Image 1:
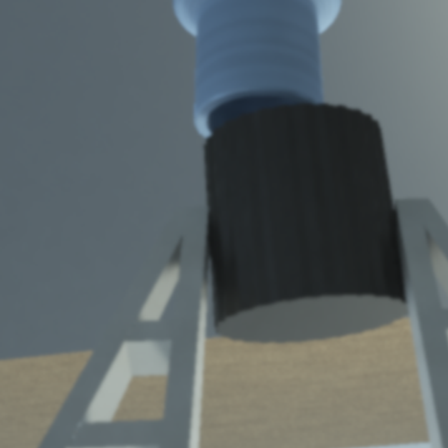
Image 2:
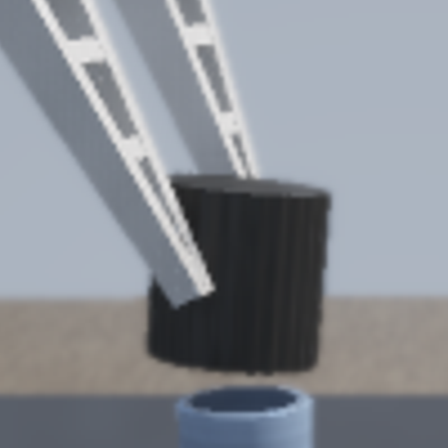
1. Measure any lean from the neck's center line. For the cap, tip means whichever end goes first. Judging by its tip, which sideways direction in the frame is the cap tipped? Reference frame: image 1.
Left

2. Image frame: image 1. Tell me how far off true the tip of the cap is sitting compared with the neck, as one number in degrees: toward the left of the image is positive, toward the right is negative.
3.7°

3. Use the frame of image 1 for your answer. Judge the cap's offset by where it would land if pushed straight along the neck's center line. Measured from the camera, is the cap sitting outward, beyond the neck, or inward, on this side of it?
Inward

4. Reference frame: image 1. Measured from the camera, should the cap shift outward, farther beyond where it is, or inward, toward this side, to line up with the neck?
Outward

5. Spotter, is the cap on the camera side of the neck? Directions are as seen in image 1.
Yes

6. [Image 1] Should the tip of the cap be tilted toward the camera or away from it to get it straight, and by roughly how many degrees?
Away from the camera, 5.3°

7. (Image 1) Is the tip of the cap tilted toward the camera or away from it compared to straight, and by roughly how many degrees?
Toward the camera, 5.3°

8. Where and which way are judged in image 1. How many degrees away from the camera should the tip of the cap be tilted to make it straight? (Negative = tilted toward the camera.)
5.3°

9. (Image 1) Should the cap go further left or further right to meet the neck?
left

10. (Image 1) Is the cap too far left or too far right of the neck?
right

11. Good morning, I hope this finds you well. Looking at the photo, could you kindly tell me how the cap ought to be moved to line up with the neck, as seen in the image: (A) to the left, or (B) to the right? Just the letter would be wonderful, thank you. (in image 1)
A
